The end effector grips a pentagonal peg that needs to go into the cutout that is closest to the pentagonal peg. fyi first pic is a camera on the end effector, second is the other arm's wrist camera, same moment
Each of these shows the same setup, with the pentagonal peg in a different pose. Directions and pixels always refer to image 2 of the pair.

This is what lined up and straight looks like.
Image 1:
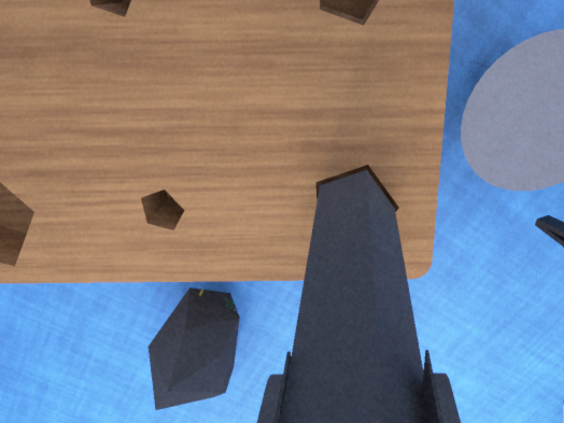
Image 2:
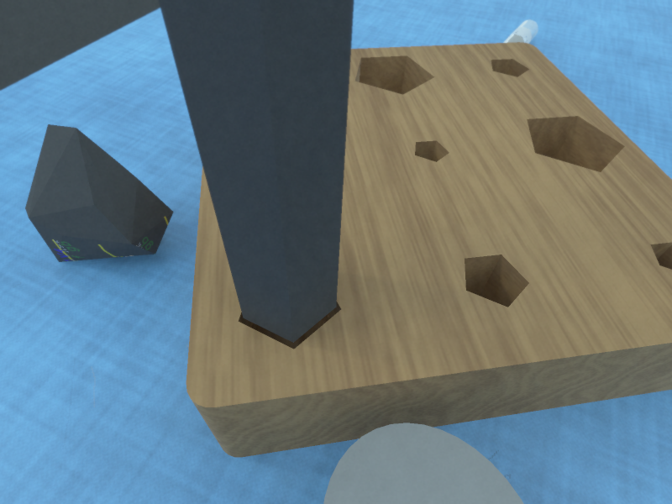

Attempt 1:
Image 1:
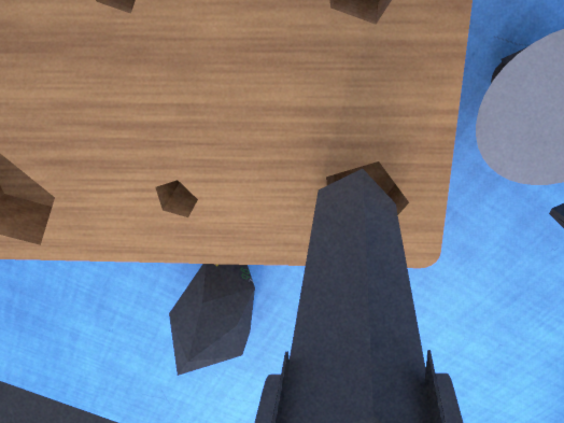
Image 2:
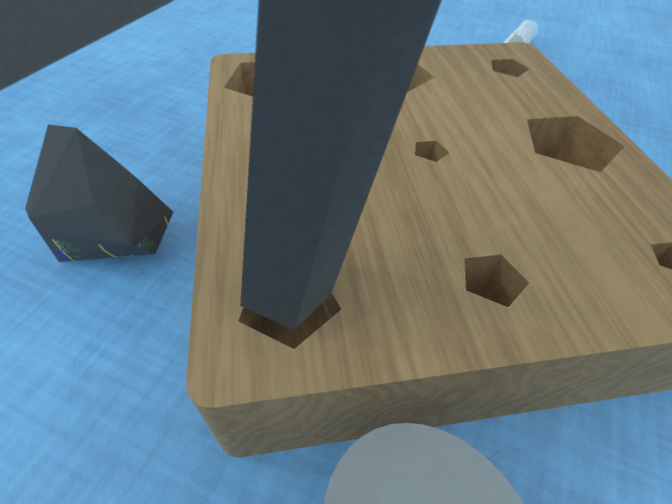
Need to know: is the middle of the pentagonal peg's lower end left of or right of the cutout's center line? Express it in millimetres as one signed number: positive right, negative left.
-1.1
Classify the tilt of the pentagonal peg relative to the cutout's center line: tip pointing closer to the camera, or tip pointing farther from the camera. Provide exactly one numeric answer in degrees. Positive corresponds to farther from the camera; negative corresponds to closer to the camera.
4
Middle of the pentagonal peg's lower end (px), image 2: x=284, y=288
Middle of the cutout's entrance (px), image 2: x=289, y=301
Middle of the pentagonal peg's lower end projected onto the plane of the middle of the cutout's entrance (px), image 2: x=284, y=293
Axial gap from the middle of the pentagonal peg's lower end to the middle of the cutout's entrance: 2.6 mm
